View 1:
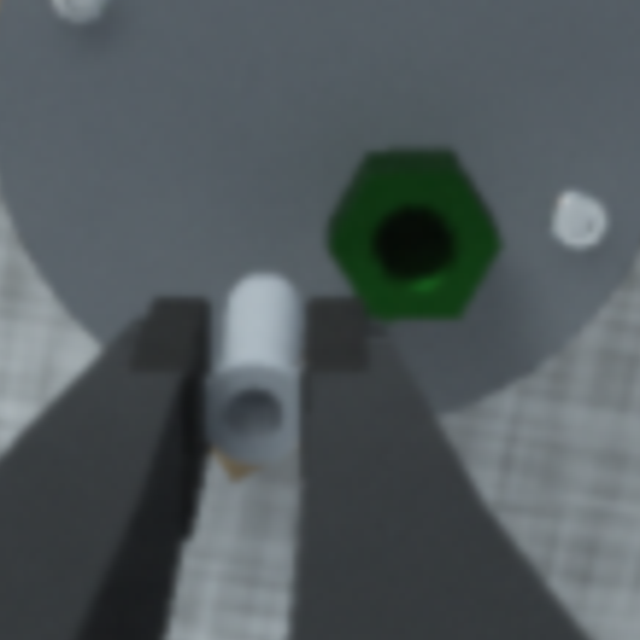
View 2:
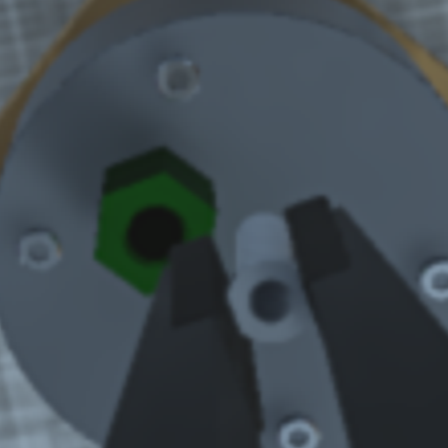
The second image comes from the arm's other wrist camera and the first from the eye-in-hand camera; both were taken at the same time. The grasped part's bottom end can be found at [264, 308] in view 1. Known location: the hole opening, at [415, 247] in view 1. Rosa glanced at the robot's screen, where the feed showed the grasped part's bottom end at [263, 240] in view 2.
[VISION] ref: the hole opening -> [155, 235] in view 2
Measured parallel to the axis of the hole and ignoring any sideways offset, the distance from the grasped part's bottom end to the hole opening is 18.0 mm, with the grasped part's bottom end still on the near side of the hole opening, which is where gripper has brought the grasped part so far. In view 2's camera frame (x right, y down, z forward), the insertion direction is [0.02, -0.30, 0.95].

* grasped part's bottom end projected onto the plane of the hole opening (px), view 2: [253, 190]
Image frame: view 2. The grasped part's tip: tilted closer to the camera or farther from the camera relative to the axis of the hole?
farther
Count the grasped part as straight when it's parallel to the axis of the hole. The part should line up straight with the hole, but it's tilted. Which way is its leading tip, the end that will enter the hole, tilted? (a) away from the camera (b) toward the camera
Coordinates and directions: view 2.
a
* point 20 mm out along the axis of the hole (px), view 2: [154, 295]
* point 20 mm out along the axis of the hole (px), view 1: [422, 299]
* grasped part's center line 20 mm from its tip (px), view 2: [269, 291]
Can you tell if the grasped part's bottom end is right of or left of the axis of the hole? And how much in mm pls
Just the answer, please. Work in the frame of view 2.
right, 13 mm
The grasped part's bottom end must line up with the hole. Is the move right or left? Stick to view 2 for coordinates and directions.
left
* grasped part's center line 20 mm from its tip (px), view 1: [256, 397]
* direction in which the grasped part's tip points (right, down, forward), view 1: [-0.01, -0.33, 0.95]
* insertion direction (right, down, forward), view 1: [0.00, -0.23, 0.97]
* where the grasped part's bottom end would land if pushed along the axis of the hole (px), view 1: [271, 261]
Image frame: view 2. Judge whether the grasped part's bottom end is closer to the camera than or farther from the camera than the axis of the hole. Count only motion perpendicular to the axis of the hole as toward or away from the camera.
closer
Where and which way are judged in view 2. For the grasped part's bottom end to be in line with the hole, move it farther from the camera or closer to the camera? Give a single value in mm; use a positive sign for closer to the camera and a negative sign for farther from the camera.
-5
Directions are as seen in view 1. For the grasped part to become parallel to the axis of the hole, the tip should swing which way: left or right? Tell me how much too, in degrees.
right, 0.3°
